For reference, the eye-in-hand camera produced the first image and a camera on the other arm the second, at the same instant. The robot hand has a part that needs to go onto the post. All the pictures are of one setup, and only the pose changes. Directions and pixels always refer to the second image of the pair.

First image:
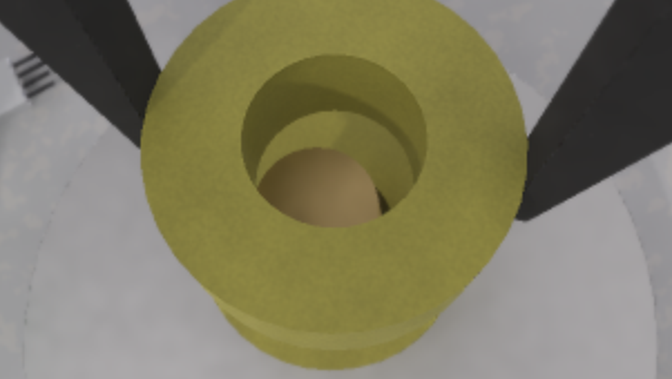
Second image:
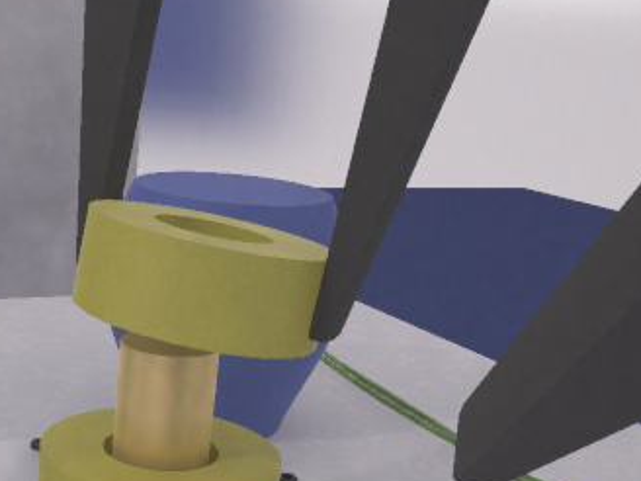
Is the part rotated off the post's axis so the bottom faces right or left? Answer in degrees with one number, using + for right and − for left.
-7
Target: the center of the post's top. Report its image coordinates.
[170, 342]
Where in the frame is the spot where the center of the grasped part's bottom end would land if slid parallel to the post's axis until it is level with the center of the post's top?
[191, 341]

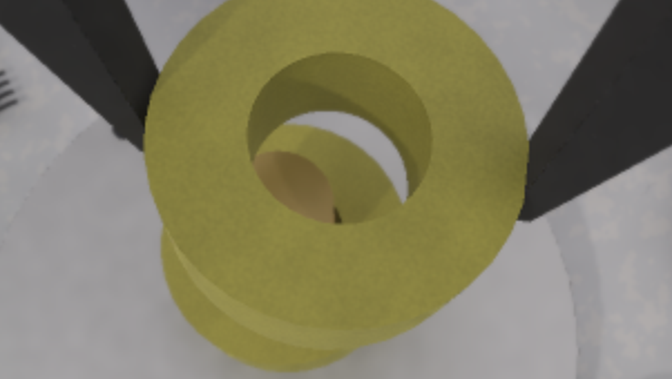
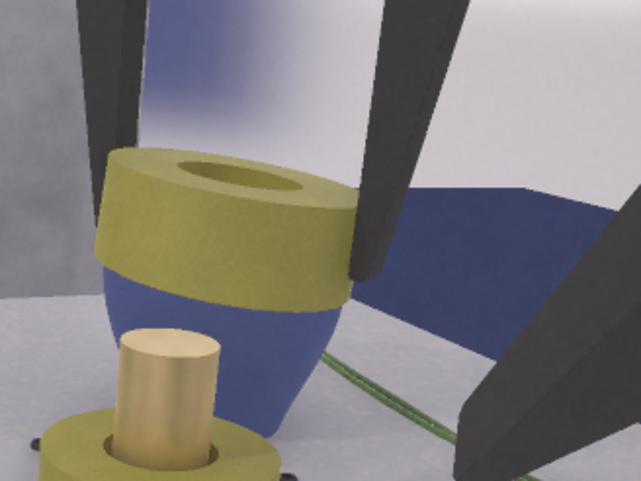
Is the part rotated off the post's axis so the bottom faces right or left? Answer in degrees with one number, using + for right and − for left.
-5
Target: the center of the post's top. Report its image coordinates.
[170, 342]
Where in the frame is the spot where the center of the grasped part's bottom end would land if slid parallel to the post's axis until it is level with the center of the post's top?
[213, 351]

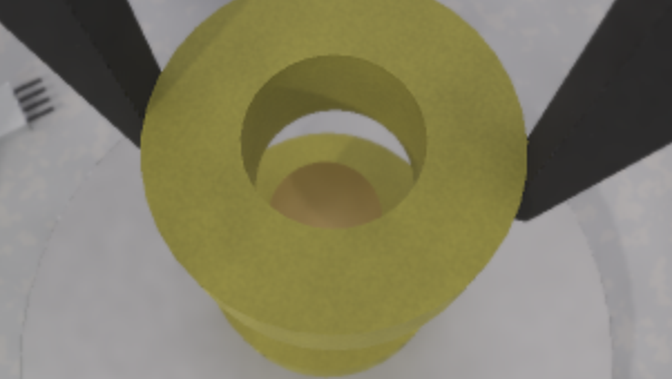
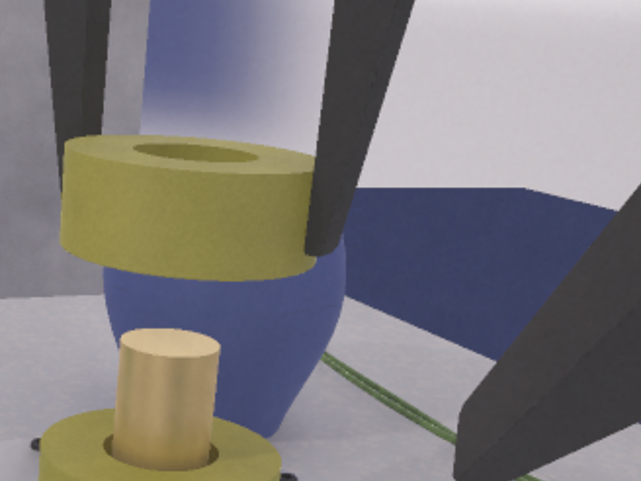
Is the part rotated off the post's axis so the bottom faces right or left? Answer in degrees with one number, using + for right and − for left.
0
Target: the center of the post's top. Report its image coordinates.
[170, 342]
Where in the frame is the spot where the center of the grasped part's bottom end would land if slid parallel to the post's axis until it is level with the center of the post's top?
[178, 343]
